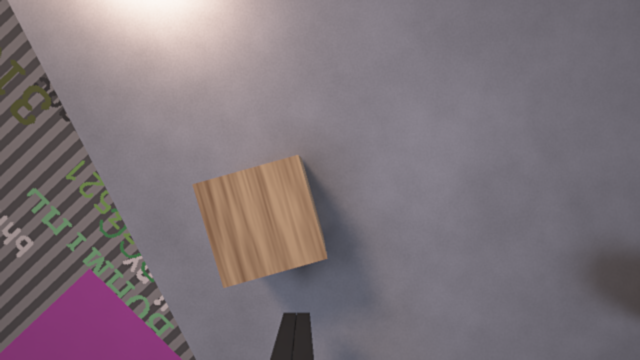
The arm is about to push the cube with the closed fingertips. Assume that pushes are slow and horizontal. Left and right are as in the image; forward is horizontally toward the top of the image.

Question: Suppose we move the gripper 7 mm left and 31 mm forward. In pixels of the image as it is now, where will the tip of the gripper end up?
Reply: (279, 252)

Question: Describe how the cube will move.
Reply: It slides along with almost no turn.

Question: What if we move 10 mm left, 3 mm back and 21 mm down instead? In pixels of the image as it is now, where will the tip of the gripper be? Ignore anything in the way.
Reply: (277, 308)

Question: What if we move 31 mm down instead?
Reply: (299, 293)
